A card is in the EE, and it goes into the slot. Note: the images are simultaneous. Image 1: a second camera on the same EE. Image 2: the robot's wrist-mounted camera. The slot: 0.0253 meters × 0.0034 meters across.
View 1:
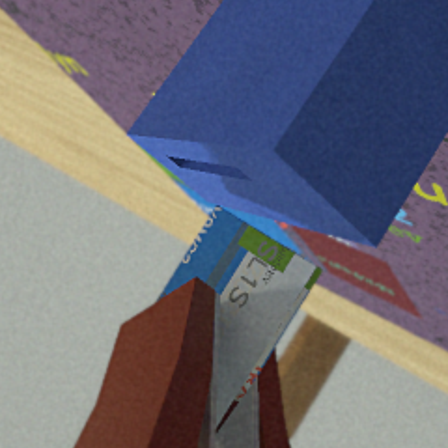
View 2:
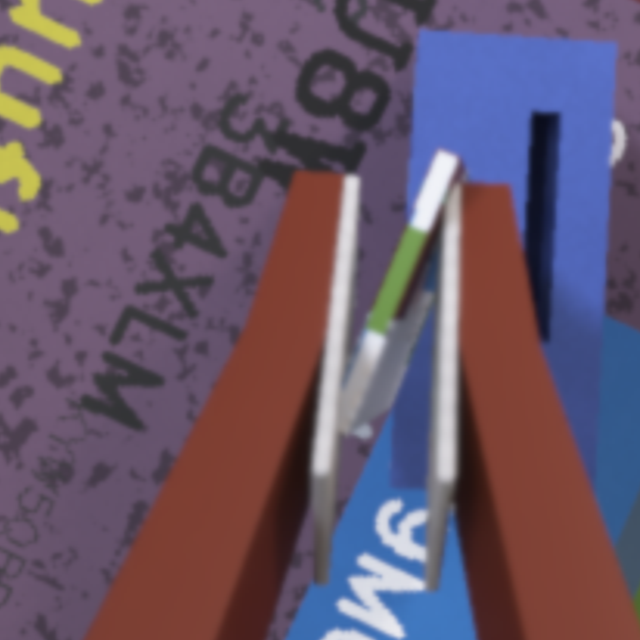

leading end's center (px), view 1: [266, 234]
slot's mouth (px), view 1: [205, 167]
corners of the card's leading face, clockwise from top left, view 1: [216, 204], [317, 265], [323, 269], [223, 208]
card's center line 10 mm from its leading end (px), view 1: [233, 287]
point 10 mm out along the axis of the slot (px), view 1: [171, 217]
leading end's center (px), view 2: [426, 294]
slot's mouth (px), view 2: [540, 226]
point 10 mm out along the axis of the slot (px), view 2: [550, 233]
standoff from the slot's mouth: 4 mm
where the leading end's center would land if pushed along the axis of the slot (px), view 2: [425, 290]
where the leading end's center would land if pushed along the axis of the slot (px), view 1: [279, 215]
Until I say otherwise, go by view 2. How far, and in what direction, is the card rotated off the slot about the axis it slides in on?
19 degrees clockwise
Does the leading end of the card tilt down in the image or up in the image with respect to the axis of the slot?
down
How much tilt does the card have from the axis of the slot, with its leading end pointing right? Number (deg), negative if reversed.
6
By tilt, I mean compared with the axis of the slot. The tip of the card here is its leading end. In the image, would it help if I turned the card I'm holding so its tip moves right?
No
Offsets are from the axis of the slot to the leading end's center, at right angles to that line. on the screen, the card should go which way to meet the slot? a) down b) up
b
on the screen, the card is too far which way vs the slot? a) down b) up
a
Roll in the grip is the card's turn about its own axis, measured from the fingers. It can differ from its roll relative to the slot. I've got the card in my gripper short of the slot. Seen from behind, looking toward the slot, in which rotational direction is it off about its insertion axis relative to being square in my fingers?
Clockwise
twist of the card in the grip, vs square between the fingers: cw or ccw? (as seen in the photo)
cw
